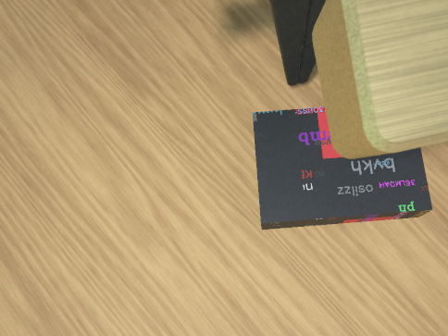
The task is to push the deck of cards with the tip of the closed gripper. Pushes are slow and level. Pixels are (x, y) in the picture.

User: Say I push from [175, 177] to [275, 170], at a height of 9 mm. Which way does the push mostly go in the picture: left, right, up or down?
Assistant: right

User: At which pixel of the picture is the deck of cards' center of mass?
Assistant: [336, 165]

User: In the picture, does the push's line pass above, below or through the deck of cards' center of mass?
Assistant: Through it

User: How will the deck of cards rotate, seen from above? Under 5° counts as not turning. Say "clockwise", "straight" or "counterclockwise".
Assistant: straight
